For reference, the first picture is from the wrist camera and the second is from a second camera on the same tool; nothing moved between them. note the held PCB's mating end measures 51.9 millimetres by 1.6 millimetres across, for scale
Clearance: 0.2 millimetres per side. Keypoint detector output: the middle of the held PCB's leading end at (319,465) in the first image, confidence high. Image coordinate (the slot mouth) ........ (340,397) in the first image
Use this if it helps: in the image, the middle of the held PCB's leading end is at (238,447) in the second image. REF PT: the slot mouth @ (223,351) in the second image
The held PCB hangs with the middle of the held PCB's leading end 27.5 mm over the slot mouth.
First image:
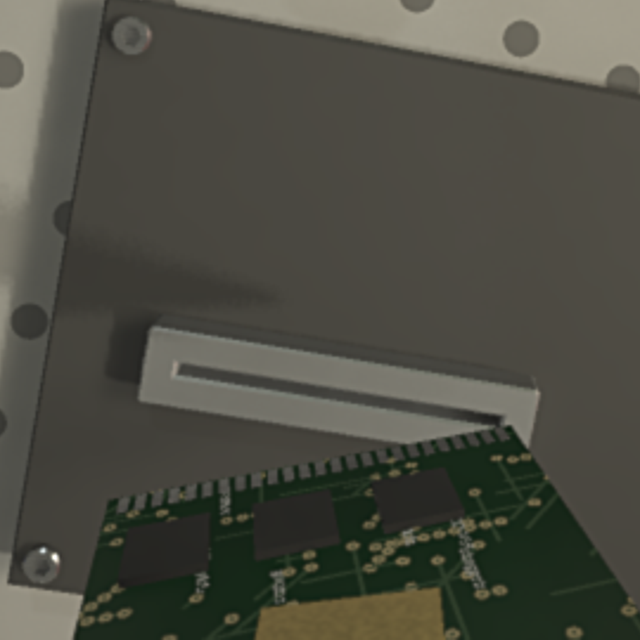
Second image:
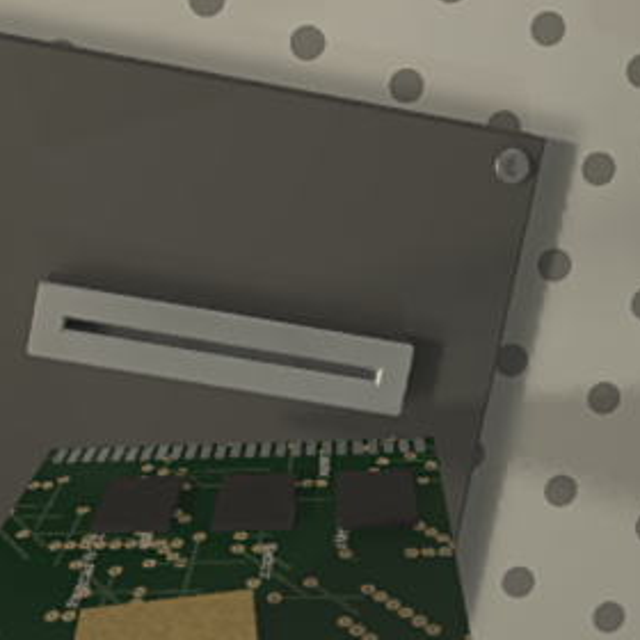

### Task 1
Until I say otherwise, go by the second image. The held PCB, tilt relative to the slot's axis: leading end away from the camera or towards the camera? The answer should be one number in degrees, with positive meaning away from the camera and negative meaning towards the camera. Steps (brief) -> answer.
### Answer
Leading end at (238,447)
20 mm back along its center line: (217,536)
If it were straight, that would be at (245,532)
The difference has a component of 3.1 px away from the camera
At about 8.43 px/mm, that's 3.1 / 8.43 = 0.4 mm
Its back end leans asin(0.4 / 20) = 1° that way, so its leading end points towards the camera
Final answer: -1
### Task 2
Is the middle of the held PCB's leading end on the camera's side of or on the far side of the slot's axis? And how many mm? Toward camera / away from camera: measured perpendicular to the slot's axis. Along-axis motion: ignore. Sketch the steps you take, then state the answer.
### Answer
The second image: leading end at (238,447), slot at (223,351)
The first image: leading end at (319,465), slot at (340,397)
Let g be the gap along the axis, d the offset away from the second image's camera, and s the offset to the right in the second image
s ≈ 1.2 mm
In the second image it looks 12.7 mm out along the axis: 0.36 g + 0.93 d - 0.01 s = 12.7
In the first image it looks 8.6 mm out along the axis: 0.41 g - 0.9 d + 0.17 s = 8.6
Solving: g = 27.3 mm, d = 3.1 mm
Final answer: far side, 3.1 mm
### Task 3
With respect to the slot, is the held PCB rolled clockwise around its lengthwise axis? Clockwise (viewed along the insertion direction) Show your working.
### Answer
Across its leading end, its midline runs from (56,453) to (429,442)
Matched to the slot, that would run from (58,404) to (425,492)
So it's rolled about 16° counterclockwise
Final answer: no
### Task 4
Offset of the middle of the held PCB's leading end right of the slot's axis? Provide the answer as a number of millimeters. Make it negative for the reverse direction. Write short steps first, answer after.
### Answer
Leading end at (238,447), slot at (223,351)
Gap along the axis ≈ 27.5 mm
Pushed straight in, it lands at (231,368)
Its miss has a component of 7.4 px right
Scale that way ≈ 6.09 px/mm
Offset = 7.4 / 6.09 = 1.2 mm
Final answer: +1.2
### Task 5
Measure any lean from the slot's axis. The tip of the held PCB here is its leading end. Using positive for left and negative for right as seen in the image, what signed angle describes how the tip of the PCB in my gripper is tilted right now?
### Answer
-9°
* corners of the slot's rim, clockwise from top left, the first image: (179,364), (500,417), (498,428), (176,376)
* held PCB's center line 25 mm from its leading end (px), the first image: (340,577)
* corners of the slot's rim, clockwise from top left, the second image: (68,318), (376,371), (374,382), (65,330)
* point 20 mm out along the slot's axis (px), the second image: (226,403)
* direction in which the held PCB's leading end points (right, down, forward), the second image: [0.11, -0.12, 0.99]
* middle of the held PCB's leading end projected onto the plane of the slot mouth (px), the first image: (331,379)
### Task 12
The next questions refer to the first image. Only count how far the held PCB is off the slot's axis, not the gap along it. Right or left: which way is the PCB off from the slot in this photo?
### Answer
It's off to the left.
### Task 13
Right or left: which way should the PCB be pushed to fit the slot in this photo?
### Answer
It should be pushed to the right.
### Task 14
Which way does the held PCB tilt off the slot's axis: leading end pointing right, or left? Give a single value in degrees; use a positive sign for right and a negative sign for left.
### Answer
-9
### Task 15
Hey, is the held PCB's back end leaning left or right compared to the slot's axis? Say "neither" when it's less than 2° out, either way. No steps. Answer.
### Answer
right
